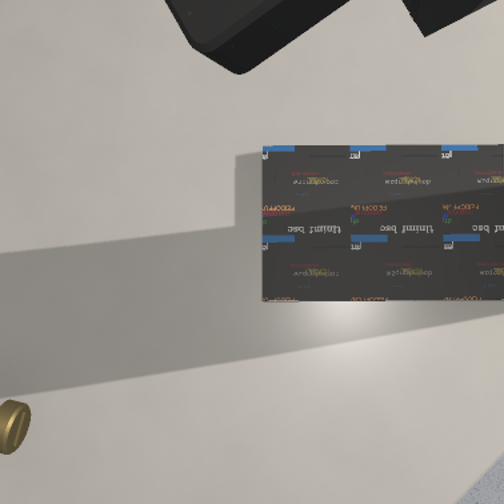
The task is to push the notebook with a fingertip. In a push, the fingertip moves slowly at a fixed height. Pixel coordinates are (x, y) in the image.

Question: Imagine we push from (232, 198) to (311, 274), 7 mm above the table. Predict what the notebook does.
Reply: It slides, and turns counterclockwise by about 25° (seen from above).
